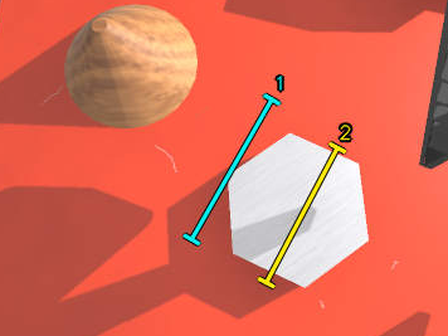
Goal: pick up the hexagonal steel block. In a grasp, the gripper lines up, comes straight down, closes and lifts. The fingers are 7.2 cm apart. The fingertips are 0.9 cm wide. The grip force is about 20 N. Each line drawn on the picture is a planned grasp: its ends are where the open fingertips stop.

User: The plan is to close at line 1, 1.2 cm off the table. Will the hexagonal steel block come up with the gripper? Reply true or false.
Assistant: false
